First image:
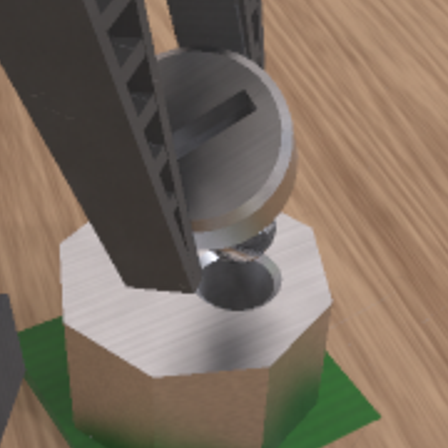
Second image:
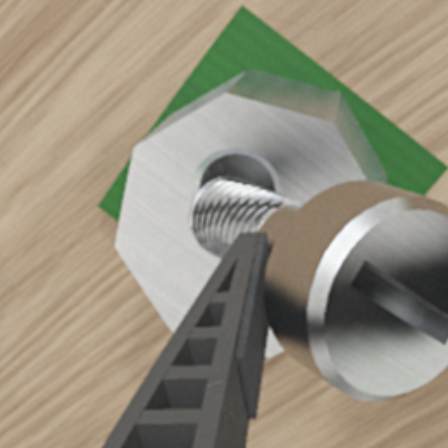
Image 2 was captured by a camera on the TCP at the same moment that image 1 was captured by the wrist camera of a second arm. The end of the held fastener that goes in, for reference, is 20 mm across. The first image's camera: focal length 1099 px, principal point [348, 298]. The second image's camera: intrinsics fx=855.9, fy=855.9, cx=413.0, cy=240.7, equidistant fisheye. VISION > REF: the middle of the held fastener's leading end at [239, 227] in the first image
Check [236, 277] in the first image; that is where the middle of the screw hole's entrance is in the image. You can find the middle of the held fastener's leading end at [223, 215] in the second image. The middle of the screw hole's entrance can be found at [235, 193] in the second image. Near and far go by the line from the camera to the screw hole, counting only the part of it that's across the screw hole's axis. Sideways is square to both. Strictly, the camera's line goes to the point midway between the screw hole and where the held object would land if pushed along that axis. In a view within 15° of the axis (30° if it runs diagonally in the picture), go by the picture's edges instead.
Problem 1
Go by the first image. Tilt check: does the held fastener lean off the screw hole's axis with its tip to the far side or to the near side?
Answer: far side

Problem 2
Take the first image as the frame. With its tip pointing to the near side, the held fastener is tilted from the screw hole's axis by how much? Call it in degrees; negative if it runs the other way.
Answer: -34.1
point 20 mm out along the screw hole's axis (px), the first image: [239, 223]
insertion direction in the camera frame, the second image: [-0.04, -0.34, 0.94]
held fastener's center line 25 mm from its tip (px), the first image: [227, 203]
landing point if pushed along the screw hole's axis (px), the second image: [235, 193]

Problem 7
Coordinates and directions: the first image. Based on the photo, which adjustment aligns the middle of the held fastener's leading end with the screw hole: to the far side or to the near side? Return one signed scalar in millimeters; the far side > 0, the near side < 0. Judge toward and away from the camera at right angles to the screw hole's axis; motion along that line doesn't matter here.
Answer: -0.2
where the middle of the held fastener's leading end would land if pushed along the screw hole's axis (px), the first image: [236, 277]
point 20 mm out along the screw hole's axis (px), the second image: [223, 217]
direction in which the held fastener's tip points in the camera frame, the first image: [0.02, 0.17, 0.98]
